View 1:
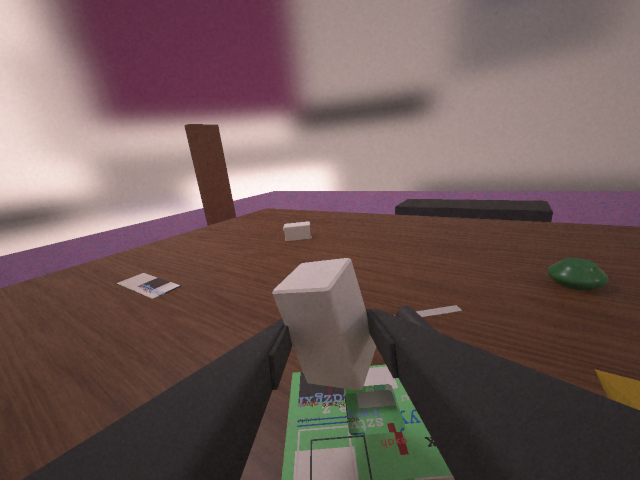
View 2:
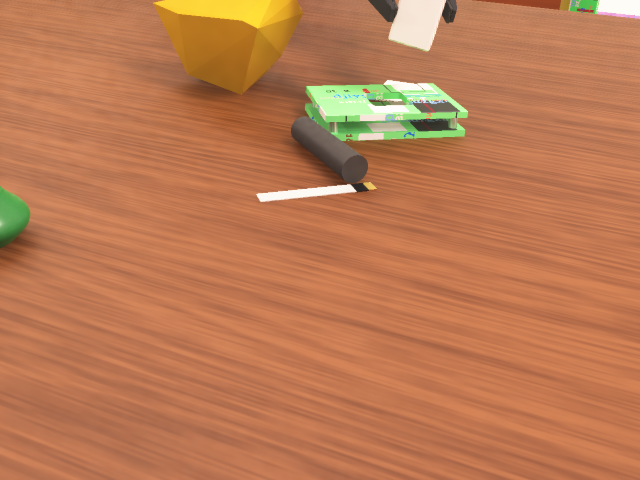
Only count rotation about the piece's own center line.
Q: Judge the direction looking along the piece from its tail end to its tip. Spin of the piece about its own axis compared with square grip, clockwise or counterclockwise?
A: Clockwise
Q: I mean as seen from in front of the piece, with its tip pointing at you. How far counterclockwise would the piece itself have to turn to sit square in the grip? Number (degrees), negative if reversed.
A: -26
